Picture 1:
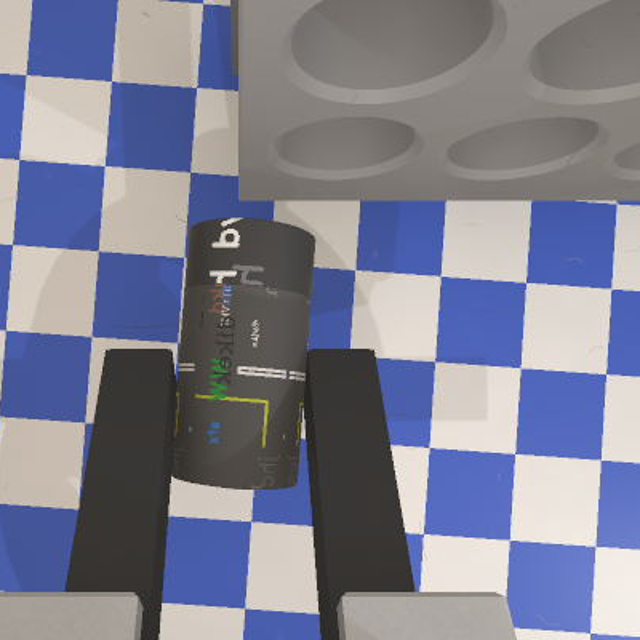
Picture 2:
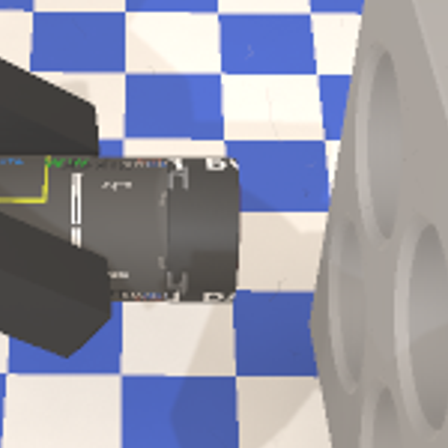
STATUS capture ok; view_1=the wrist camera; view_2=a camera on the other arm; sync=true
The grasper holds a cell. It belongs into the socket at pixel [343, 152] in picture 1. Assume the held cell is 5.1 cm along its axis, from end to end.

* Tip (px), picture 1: [252, 235]
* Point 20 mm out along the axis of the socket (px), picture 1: [344, 249]
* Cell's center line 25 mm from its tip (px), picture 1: [242, 357]
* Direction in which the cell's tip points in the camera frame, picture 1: [0.08, -1.00, 0.02]
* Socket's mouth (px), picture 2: [345, 303]
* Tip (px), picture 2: [235, 230]
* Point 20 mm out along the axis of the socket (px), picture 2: [230, 308]
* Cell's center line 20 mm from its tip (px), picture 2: [124, 229]
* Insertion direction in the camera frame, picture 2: [1.00, -0.05, 0.04]
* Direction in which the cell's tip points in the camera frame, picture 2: [1.00, 0.01, -0.01]
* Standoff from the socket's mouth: 17 mm
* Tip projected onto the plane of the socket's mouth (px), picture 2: [329, 226]
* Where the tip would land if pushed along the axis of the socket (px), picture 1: [252, 153]
